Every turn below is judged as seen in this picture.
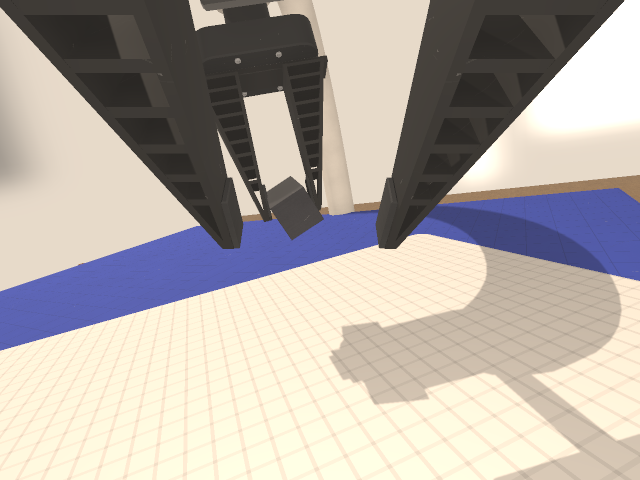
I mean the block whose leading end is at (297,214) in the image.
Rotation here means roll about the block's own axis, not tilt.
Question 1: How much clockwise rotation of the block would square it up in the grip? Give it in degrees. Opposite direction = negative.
22
